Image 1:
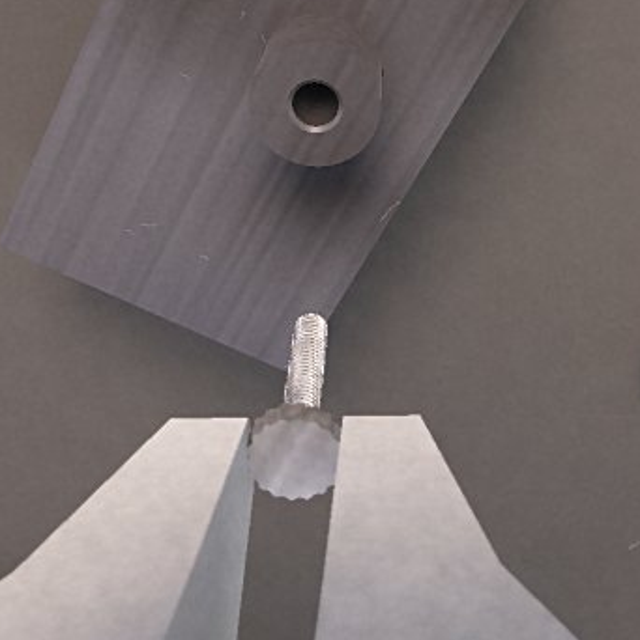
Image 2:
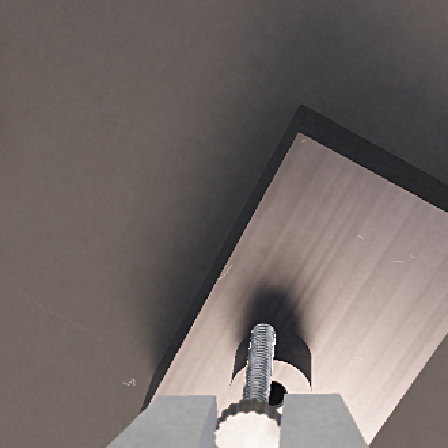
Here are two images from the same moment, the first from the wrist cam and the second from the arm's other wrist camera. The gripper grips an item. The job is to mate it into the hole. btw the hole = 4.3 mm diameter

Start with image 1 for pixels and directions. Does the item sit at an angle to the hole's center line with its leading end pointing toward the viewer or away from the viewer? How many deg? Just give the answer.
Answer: Away, 3.7°
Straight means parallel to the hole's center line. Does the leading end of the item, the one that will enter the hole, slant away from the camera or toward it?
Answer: away
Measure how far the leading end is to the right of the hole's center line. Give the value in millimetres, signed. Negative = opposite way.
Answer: 3
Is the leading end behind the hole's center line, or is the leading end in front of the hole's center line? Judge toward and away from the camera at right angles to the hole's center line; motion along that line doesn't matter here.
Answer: Behind
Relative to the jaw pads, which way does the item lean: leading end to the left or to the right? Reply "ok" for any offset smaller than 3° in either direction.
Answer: ok
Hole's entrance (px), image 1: [315, 106]
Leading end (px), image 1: [311, 326]
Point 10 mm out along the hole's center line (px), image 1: [307, 148]
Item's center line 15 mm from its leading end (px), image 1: [299, 421]
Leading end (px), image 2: [263, 333]
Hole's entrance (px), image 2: [270, 395]
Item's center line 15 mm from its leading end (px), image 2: [254, 409]
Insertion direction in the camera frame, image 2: [-0.03, -0.41, 0.91]
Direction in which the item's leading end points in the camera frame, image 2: [-0.02, -0.47, 0.88]
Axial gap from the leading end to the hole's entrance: 11 mm
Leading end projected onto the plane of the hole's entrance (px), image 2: [268, 292]
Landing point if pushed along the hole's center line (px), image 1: [319, 265]
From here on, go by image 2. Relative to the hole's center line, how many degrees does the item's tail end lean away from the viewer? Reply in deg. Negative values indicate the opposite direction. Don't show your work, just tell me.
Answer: 3.7
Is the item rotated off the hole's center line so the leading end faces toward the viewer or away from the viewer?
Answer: Toward
